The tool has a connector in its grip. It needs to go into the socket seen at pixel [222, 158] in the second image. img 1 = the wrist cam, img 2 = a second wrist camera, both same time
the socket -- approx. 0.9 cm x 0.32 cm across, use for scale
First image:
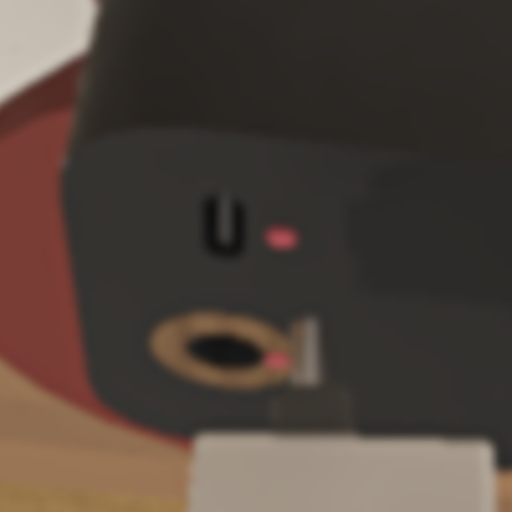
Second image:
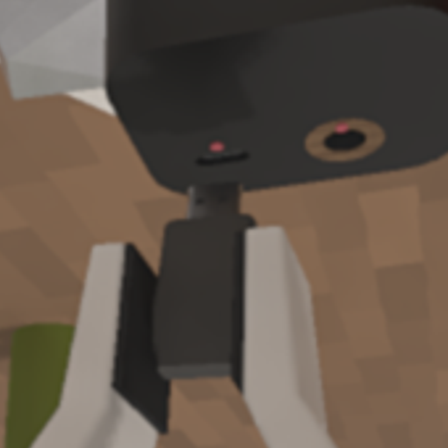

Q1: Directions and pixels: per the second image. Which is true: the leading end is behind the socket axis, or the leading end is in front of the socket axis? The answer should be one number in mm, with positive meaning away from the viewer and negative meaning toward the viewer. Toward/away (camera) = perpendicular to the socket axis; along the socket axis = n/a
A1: -7.4
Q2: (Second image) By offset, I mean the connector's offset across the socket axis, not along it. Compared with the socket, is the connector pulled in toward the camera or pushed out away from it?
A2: Pulled in
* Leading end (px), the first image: (308, 348)
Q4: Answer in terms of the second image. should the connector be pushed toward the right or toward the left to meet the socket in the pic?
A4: toward the right
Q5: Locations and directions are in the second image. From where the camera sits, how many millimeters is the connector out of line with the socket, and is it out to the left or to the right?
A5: 1.3 mm, to the left
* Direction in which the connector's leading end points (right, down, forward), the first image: [-0.05, -0.81, 0.59]
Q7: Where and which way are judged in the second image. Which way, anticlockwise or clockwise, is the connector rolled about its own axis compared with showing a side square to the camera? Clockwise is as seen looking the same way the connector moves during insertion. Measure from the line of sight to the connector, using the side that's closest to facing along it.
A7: Anticlockwise
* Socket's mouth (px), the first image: (223, 228)
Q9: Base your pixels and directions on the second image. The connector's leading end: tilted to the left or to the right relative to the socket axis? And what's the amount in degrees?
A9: 7° right
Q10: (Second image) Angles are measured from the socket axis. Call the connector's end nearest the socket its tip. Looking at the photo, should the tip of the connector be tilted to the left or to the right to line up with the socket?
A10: To the left.
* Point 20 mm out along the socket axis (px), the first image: (185, 469)
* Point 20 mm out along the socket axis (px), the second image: (229, 271)
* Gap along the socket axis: 9.4 mm
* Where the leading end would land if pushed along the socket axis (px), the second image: (212, 135)
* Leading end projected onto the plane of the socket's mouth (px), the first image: (322, 239)
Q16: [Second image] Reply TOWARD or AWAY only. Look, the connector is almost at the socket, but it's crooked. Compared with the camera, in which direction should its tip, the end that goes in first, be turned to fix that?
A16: TOWARD
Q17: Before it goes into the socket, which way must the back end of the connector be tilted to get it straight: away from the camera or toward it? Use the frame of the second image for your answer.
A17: The back end must be tilted 8° away from the camera.
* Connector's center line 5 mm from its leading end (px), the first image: (312, 407)
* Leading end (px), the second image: (215, 187)
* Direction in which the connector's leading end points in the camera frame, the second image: [0.10, -0.76, 0.64]
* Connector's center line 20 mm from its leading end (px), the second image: (204, 303)
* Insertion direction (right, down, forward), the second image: [-0.03, -0.84, 0.54]
